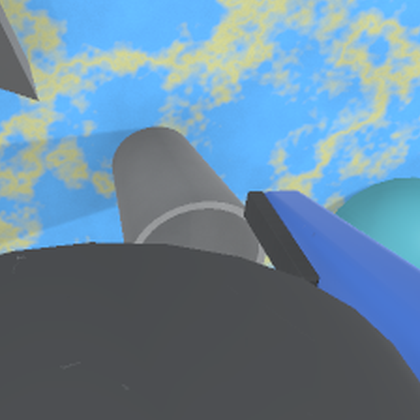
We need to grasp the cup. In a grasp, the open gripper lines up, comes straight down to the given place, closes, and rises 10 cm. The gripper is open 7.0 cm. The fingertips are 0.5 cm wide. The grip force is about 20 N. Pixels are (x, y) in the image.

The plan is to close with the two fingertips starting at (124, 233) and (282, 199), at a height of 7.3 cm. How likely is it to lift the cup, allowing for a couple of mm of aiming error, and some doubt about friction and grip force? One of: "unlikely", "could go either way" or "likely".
could go either way
